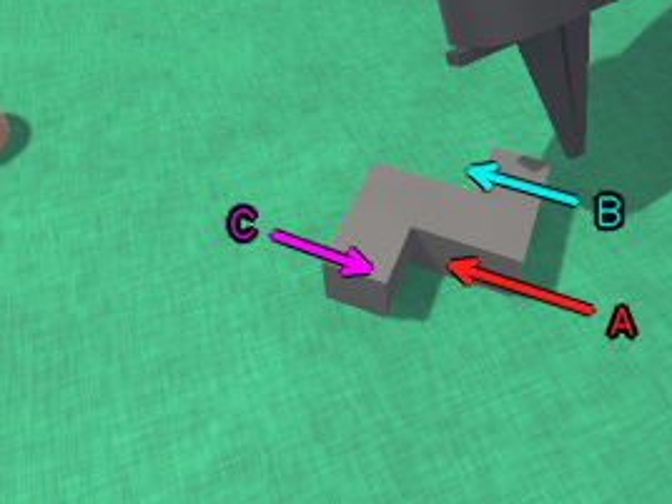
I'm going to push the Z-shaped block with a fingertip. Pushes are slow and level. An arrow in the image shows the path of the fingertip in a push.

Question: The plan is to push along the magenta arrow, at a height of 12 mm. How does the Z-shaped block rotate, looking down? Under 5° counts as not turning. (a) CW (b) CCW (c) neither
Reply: b
